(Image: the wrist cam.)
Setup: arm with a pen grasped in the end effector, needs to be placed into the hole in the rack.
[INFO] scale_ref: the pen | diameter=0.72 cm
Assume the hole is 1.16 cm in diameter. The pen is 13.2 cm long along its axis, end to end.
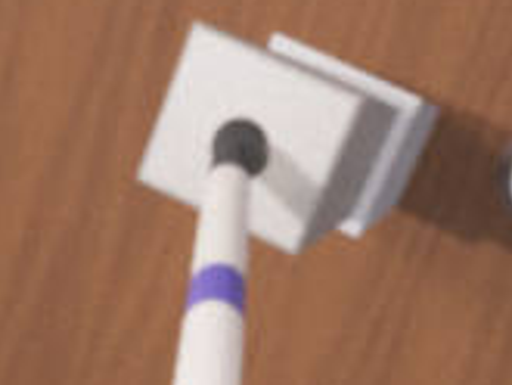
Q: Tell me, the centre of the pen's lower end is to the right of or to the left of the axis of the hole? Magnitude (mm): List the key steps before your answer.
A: Leading end at (232, 155), hole at (240, 149)
Gap along the axis ≈ 10.9 mm
Pushed straight in, it lands at (248, 154)
Its miss has a component of 7.5 px to the right
Scale that way ≈ 5.3 px/mm
Offset = 7.5 / 5.3 = 1.4 mm
So: Right, 1.4 mm

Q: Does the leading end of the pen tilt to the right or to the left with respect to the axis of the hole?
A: Left

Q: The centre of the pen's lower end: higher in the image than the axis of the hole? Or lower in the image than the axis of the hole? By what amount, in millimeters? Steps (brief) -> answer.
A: Leading end at (232, 155), hole at (240, 149)
Gap along the axis ≈ 10.9 mm
Pushed straight in, it lands at (248, 154)
Its miss has a component of 4.7 px toward the bottom of the picture
Scale that way ≈ 5.63 px/mm
Offset = 4.7 / 5.63 = 0.8 mm
So: Lower, 0.8 mm

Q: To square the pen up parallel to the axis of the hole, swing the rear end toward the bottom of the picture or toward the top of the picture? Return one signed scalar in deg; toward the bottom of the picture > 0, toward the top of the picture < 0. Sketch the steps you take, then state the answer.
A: Leading end at (232, 155)
50 mm back along its center line: (216, 304)
If it were straight, that would be at (122, 167)
The difference has a component of 138.9 px toward the bottom of the picture
At about 8.1 px/mm, that's 138.9 / 8.1 = 17.1 mm
Its rear end leans asin(17.1 / 50) = 20° that way, so its leading end points toward the top of the picture
So: -20

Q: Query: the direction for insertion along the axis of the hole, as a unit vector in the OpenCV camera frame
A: [0.20, -0.26, 0.95]

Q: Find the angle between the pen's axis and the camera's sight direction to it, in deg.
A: 22 deg

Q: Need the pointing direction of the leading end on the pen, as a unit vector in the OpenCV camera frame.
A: [-0.01, -0.58, 0.82]
